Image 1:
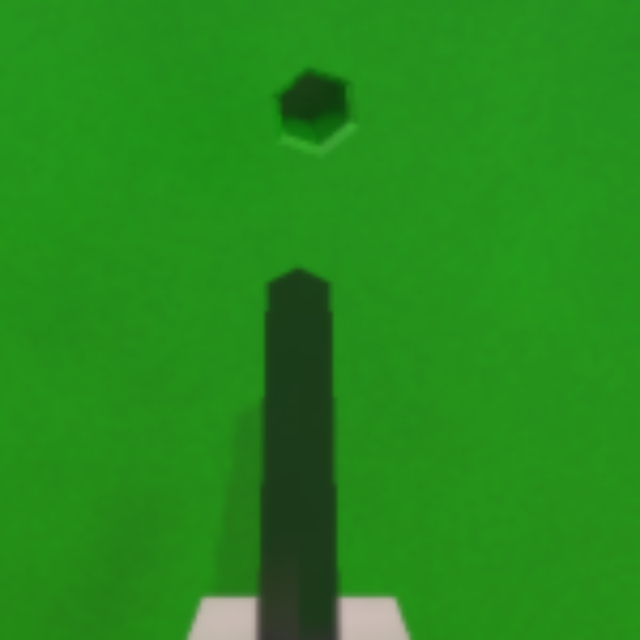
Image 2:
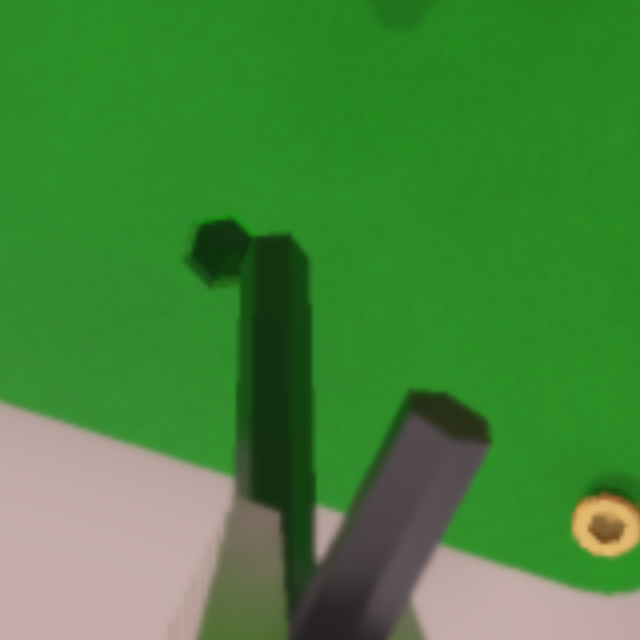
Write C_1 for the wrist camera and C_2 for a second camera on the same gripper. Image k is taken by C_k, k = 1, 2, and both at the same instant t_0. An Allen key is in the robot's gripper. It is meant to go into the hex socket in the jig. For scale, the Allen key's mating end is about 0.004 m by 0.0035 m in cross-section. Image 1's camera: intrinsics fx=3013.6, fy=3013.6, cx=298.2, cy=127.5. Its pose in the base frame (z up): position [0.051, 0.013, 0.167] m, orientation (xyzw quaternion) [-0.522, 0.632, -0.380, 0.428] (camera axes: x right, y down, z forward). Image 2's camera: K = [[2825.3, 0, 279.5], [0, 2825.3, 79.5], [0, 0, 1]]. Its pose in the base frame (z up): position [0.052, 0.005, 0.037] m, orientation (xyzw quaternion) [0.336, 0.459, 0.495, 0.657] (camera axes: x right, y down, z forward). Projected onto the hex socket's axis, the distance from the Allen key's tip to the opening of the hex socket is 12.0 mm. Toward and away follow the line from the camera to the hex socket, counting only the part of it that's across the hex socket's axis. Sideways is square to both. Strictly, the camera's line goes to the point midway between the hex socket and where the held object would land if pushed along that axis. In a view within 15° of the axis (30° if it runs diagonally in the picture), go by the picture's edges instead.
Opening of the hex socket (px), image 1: (315, 112)
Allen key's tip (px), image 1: (298, 298)
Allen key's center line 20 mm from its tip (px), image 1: (298, 471)
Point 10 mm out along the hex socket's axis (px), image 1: (342, 171)
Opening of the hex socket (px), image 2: (222, 251)
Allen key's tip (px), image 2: (275, 260)
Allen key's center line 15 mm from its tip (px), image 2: (274, 379)
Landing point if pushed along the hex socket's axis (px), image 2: (303, 185)
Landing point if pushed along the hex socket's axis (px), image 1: (268, 219)

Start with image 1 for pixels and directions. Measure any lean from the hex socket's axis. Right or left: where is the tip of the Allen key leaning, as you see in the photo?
right

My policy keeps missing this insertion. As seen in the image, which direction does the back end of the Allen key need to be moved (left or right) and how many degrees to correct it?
Right, 8 degrees

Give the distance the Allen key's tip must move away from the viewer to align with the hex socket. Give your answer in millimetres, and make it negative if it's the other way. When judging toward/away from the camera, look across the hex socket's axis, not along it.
-5.0

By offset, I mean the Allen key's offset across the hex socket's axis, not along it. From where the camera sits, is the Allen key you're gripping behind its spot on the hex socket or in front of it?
Behind

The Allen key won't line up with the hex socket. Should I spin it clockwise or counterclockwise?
Spin it 8° counterclockwise.

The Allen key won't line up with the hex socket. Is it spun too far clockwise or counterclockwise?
It's spun 8° too far clockwise.
